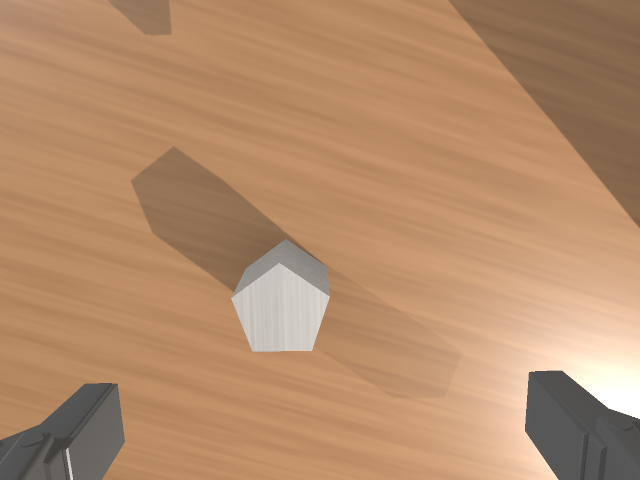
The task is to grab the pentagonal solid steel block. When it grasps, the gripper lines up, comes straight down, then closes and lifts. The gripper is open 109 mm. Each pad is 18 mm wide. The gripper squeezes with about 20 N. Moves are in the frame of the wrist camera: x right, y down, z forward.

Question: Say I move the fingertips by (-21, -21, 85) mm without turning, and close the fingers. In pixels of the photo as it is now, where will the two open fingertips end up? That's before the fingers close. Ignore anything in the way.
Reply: (149, 298) and (398, 291)

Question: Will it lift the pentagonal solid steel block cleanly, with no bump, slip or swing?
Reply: Yes
